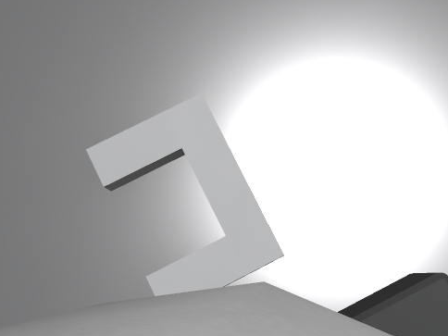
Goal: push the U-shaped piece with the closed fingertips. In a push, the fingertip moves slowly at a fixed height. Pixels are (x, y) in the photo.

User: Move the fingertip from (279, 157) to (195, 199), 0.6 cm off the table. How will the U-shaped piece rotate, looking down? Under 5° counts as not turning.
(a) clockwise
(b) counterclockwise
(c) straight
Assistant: c
